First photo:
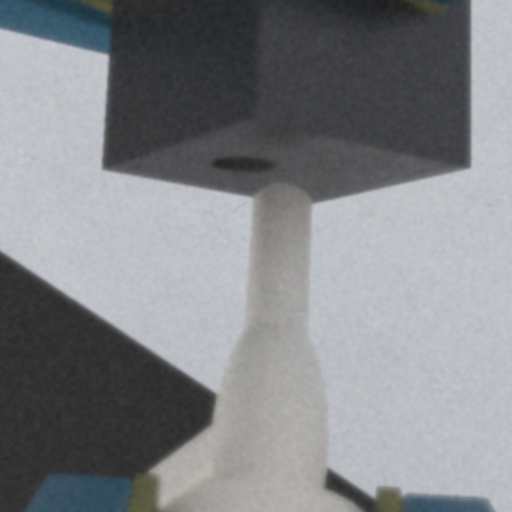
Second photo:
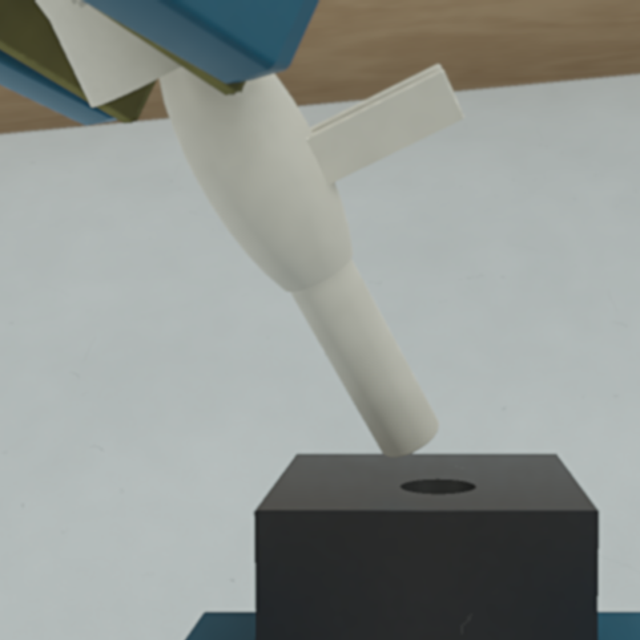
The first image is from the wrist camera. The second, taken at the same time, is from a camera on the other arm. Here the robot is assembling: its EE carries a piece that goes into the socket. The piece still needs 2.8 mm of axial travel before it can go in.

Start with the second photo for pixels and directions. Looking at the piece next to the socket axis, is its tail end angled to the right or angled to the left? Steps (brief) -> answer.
Tip at (410, 437)
20 mm back along its center line: (261, 168)
If it were straight, that would be at (410, 128)
The difference has a component of 140.2 px to the left
At about 16.43 px/mm, that's 140.2 / 16.43 = 8.5 mm
Its tail end leans asin(8.5 / 20) = 25° that way, so its tip points to the right
Final answer: Left

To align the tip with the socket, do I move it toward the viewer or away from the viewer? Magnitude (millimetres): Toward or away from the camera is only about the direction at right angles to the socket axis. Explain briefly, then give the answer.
The second photo: tip at (410, 437), socket at (438, 486)
The first photo: tip at (282, 202), socket at (244, 164)
Let g be the gap along the axis, d the offset away from the second photo's camera, and s the offset to the right in the second photo
s ≈ -1.8 mm
In the second photo it looks 3.2 mm out along the axis: 0.98 g + 0.2 d = 3.2
In the first photo it looks 2.9 mm across the axis (right is positive): 0.82 d - 0.57 s = 2.9
Solving: g = 2.8 mm, d = 2.3 mm
Final answer: Toward, 2.3 mm

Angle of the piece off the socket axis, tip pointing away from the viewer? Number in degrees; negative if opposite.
22
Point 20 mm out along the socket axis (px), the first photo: (233, 443)
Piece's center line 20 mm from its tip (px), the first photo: (270, 433)
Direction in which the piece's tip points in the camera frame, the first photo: [0.05, -0.70, 0.71]
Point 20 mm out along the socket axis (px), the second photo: (438, 168)
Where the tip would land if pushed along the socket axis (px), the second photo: (410, 479)
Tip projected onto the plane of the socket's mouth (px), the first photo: (283, 165)
